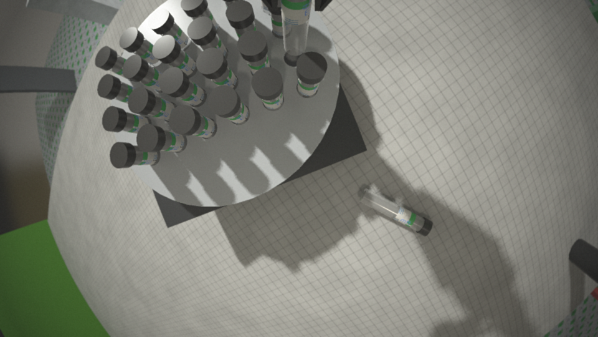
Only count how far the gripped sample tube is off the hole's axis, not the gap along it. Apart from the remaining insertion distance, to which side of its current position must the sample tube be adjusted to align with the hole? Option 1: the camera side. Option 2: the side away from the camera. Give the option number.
2
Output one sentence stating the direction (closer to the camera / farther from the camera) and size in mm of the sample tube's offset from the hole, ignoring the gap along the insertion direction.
The sample tube is 3 mm closer to the camera.
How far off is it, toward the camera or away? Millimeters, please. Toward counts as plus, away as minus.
+3 mm
